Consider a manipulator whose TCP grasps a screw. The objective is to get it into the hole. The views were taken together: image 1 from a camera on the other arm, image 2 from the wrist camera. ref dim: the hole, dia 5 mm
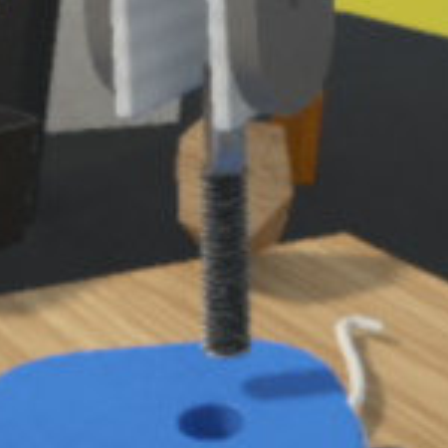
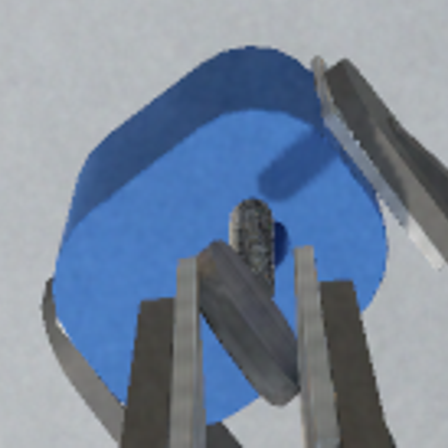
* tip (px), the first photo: [226, 350]
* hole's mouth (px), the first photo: [212, 420]
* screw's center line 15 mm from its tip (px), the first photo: [223, 154]
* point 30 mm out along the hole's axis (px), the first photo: [202, 17]
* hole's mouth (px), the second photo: [263, 245]
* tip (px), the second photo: [251, 219]
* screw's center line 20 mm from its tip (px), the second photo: [247, 335]
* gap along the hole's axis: 3 mm
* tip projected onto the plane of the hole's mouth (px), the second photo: [250, 202]
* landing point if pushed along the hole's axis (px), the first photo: [227, 390]
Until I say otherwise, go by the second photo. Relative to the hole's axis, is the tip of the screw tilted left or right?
right
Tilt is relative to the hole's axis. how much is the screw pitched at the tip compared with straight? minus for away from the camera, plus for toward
-5.7°
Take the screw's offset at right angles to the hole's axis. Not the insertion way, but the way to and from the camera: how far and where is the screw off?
4 mm too close to the camera
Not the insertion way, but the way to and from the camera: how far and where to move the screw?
4 mm farther from the camera
